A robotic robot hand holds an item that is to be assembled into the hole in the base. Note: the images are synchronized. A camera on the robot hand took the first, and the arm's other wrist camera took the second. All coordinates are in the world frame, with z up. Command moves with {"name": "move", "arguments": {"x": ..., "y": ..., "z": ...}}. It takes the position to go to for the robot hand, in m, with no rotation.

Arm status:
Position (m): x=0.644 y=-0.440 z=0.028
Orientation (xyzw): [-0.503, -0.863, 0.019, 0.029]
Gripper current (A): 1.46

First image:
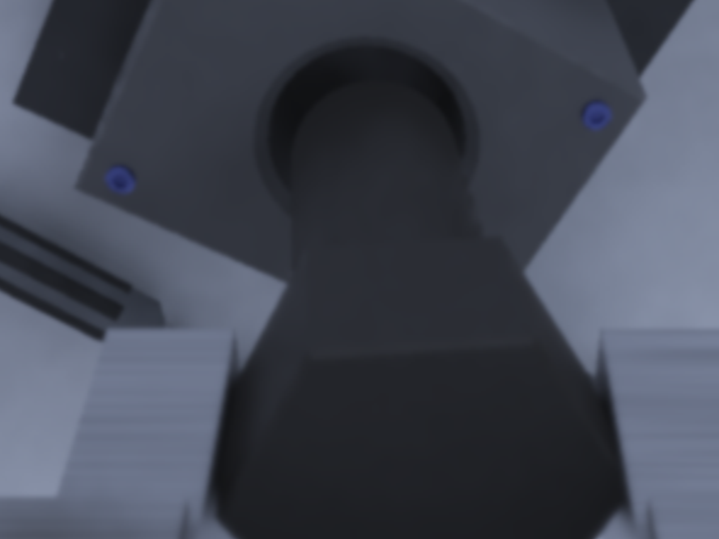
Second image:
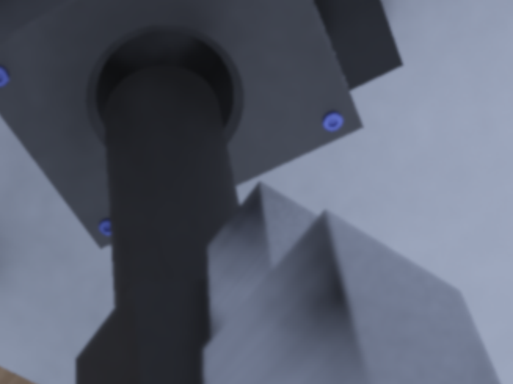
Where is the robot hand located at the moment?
x=0.644 y=-0.440 z=0.028
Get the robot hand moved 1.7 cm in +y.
{"name": "move", "arguments": {"x": 0.644, "y": -0.423, "z": 0.028}}
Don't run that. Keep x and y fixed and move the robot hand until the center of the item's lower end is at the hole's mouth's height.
{"name": "move", "arguments": {"x": 0.644, "y": -0.440, "z": 0.025}}
